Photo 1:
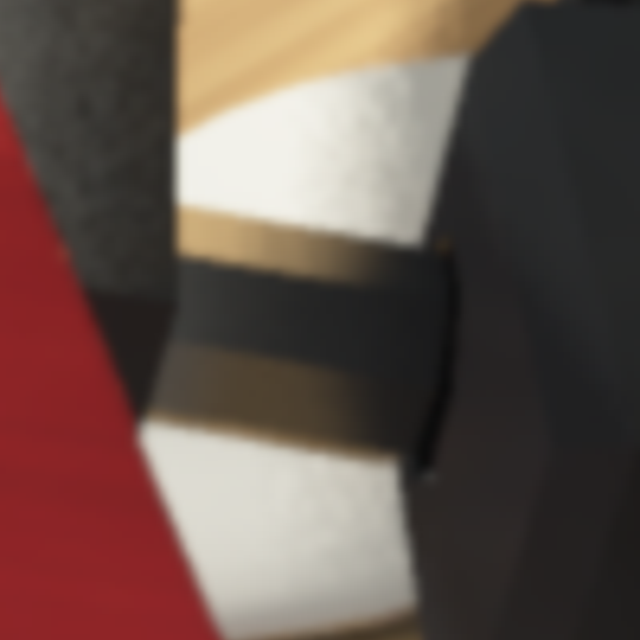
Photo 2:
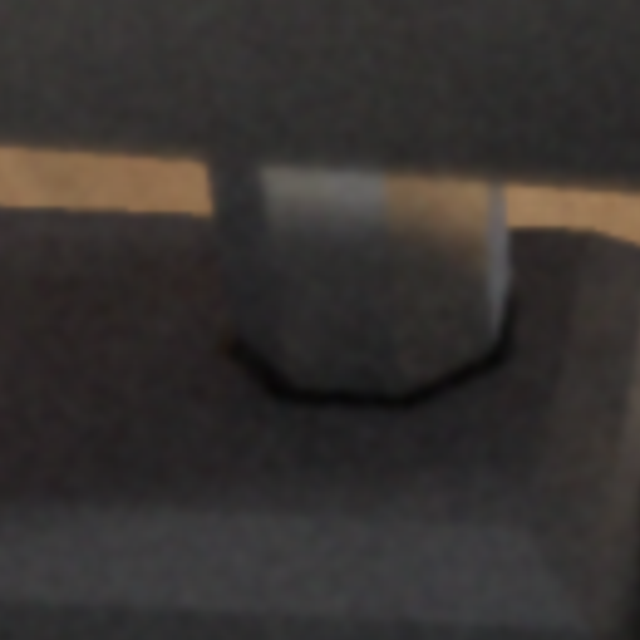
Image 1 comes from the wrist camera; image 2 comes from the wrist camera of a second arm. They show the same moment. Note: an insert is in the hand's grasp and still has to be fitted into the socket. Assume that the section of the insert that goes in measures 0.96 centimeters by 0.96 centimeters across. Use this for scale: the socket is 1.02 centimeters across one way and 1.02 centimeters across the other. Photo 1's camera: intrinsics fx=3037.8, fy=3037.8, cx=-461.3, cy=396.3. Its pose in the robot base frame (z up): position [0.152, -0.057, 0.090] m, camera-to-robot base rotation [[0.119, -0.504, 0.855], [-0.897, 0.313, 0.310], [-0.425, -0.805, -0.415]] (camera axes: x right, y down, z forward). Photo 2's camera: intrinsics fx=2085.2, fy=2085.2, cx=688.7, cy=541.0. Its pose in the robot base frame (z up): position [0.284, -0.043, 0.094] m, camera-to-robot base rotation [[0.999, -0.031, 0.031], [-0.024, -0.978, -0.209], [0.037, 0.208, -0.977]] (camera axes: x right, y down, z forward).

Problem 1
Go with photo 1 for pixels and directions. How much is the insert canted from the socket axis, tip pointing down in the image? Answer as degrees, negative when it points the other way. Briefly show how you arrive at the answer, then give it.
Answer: Tip at (418, 360)
10 mm back along its center line: (197, 320)
If it were straight, that would be at (194, 337)
The difference has a component of 17.6 px up in the image
At about 22.05 px/mm, that's 17.6 / 22.05 = 0.8 mm
Its rear end leans asin(0.8 / 10) = 5° that way, so its tip points down in the image
=> 5
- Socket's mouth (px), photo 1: (428, 361)
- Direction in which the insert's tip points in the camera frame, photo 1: [0.98, 0.18, -0.07]
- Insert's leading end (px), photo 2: (372, 310)
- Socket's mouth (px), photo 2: (373, 321)
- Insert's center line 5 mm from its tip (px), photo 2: (361, 197)
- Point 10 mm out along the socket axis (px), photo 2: (343, 75)
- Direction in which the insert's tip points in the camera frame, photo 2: [-0.03, 0.72, 0.70]
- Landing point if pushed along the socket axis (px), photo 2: (373, 321)
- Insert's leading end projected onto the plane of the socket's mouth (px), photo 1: (428, 361)
